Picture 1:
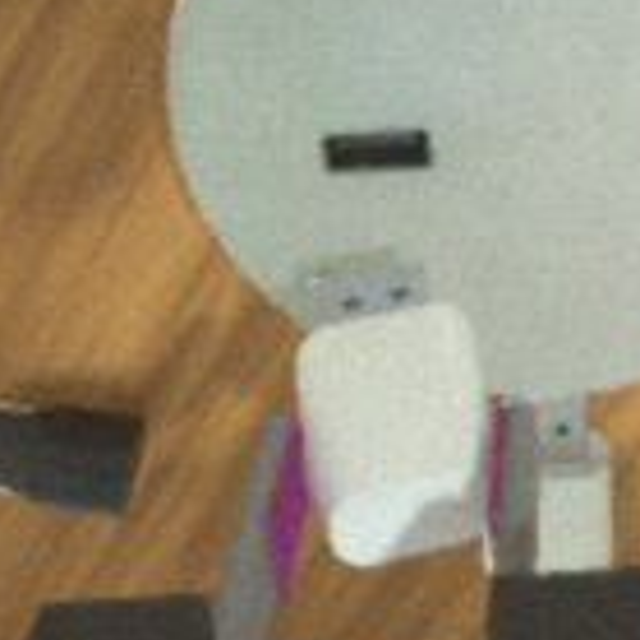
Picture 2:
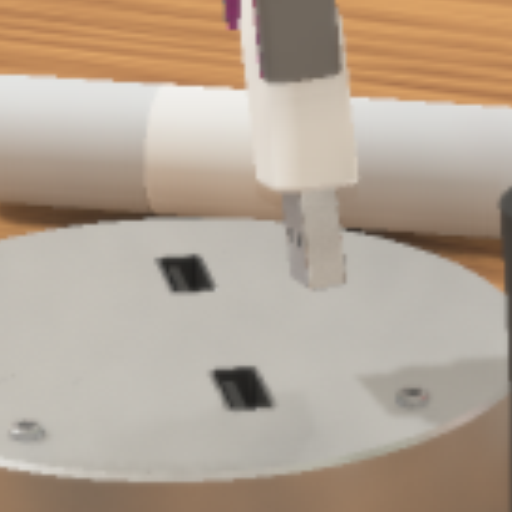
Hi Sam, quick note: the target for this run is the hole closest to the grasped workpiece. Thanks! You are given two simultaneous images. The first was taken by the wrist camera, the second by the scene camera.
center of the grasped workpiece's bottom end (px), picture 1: (372, 286)
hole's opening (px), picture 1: (376, 150)
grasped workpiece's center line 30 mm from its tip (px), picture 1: (405, 467)
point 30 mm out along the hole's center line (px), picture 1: (342, 322)
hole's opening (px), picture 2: (242, 389)
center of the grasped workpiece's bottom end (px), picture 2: (318, 282)
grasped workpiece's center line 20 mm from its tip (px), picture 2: (300, 115)
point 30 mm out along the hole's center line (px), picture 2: (238, 151)
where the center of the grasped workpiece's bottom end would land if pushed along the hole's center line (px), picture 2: (319, 382)
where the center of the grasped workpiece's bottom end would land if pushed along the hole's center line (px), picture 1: (385, 215)
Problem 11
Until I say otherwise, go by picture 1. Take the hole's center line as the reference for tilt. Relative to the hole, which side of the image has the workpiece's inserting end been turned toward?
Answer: Left
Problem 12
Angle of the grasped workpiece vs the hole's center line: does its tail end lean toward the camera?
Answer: yes
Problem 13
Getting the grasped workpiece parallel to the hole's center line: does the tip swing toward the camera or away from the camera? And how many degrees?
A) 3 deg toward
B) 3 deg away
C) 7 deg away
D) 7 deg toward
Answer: D
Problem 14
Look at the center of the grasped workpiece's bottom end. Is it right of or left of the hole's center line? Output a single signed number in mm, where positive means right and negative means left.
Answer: +2
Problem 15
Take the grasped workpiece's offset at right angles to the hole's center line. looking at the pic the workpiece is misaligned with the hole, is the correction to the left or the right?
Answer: to the left
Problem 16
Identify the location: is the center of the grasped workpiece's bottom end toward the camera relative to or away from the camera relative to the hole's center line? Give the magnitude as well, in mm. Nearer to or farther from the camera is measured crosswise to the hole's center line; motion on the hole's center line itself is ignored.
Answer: away, 9 mm
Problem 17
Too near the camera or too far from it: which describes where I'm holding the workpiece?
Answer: Too far from it.
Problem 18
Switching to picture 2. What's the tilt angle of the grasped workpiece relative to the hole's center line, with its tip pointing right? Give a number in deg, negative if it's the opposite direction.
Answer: +6
